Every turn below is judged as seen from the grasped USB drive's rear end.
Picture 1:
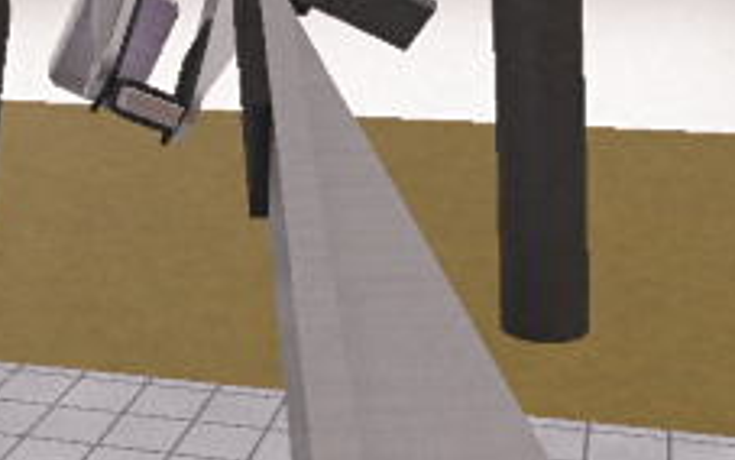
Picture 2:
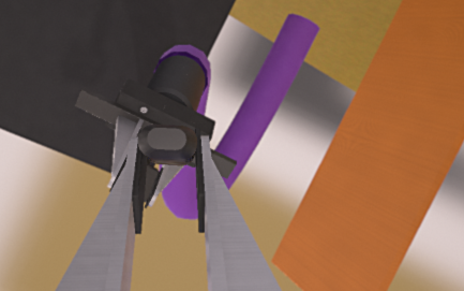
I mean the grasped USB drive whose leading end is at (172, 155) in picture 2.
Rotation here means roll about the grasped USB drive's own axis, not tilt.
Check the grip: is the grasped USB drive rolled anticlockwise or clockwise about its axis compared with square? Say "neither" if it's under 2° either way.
clockwise

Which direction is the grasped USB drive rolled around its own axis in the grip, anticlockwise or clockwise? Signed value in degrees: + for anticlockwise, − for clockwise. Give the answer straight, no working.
-4
